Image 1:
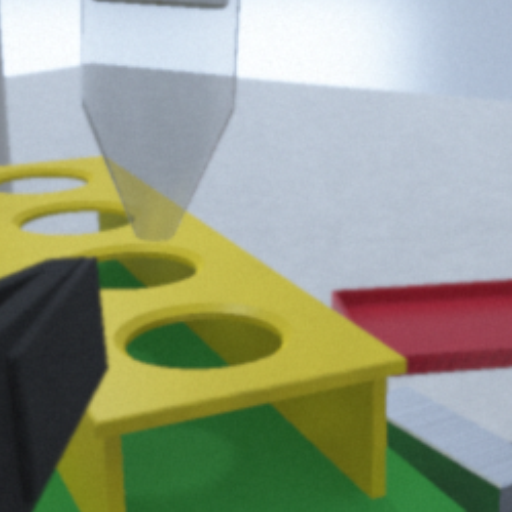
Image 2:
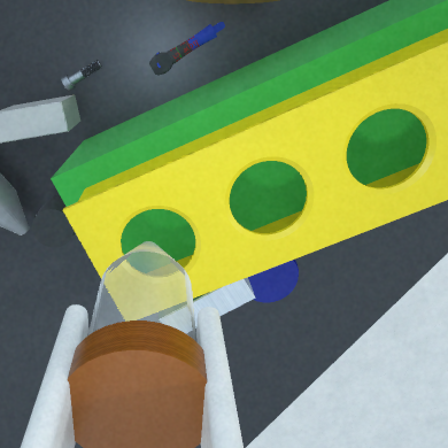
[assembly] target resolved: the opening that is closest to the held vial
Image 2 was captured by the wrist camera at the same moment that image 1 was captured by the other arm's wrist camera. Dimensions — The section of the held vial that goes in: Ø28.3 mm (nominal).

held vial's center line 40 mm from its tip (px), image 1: (160, 23)
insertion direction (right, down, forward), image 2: [0.00, -0.34, 0.94]
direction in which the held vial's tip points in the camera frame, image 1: [-0.07, 0.95, 0.29]

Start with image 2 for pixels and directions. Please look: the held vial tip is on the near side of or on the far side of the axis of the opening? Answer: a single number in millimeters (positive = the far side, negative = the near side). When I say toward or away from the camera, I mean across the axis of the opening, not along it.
-8.4
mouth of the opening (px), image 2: (158, 245)
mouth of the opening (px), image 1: (203, 333)
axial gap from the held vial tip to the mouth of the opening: 21.5 mm

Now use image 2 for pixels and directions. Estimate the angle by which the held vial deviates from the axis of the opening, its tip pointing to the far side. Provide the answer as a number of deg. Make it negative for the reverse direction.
-4
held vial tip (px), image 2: (148, 249)
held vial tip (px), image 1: (154, 235)
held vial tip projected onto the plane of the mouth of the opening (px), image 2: (150, 226)
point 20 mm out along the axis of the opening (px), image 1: (200, 237)
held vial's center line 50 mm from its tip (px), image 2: (141, 348)
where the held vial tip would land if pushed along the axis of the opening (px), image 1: (159, 340)
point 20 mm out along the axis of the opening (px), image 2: (157, 268)

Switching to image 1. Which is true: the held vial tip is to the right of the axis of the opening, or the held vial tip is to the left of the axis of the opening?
left

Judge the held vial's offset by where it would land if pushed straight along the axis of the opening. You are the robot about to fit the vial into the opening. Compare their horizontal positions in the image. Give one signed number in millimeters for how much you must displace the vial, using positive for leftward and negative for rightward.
-8.8 mm
